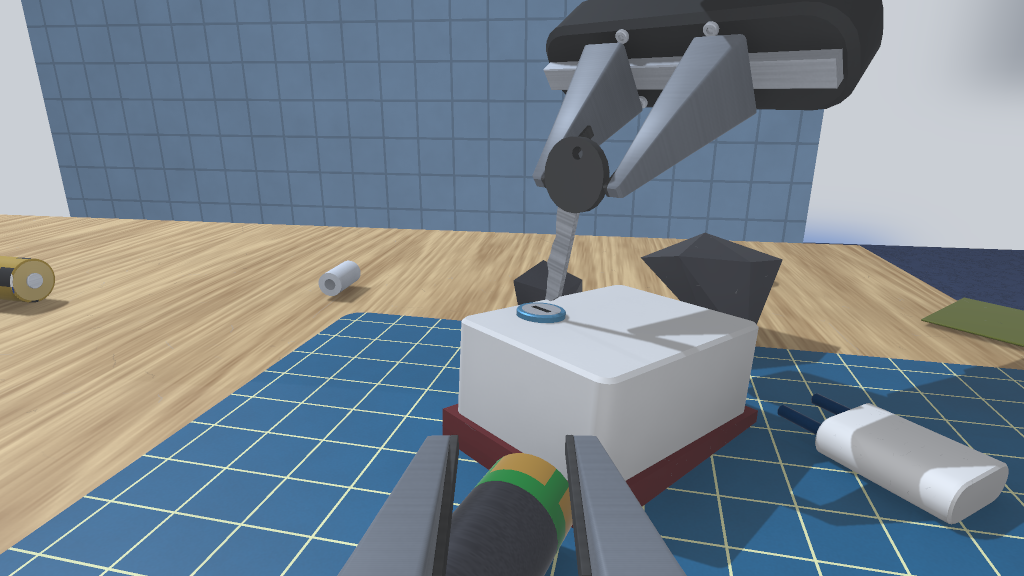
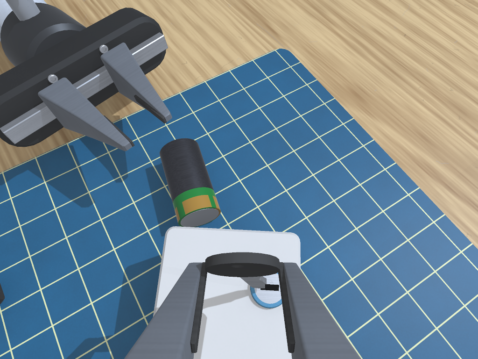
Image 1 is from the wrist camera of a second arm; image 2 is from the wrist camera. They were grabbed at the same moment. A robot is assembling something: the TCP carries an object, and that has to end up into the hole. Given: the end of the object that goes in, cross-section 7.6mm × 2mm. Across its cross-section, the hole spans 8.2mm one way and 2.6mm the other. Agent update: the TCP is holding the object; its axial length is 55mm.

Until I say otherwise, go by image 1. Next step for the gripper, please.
Swing the object's tail end 6.6° left and 9.5° farther from the camera, pivoting on its leading end. Roll it 3.1° clockwise, as seen from its tail end. Shift the object 2.6 mm left and 2.5 mm farther from the camera. Then push it straight in.
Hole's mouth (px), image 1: [541, 309]
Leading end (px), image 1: [549, 299]
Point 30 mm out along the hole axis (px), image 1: [547, 223]
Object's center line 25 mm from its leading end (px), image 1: [564, 230]
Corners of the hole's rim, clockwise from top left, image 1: [530, 306], [535, 305], [552, 311], [547, 312]
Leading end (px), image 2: [262, 285]
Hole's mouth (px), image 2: [269, 287]
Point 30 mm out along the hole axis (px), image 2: [276, 279]
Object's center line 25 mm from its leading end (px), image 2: [252, 275]
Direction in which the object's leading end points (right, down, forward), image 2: [0.19, 0.43, 0.88]
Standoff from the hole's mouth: 4.5 mm
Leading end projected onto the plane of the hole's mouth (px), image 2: [261, 286]
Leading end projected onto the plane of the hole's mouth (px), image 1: [548, 311]
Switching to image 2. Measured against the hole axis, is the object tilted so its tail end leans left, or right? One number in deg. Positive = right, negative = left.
-11.2
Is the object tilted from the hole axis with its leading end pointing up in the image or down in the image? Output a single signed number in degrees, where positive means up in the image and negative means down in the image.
-2.9
